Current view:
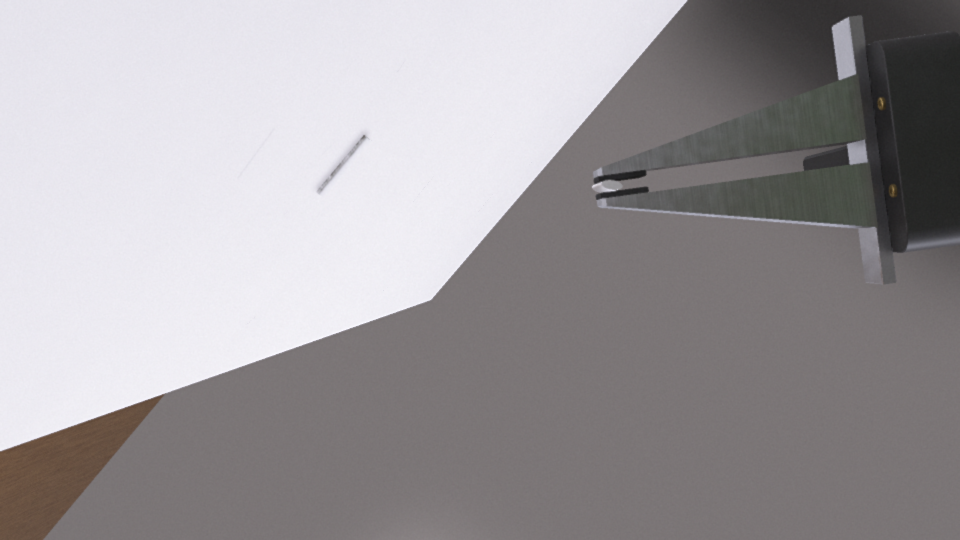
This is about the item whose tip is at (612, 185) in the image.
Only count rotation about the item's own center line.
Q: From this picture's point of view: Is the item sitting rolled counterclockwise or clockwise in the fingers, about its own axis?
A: clockwise
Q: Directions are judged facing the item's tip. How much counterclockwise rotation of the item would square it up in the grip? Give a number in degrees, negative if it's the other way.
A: 16
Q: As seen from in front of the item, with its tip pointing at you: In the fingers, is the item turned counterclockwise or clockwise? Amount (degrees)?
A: clockwise, 16°
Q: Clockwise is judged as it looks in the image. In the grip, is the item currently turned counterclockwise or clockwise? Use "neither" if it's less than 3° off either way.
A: clockwise
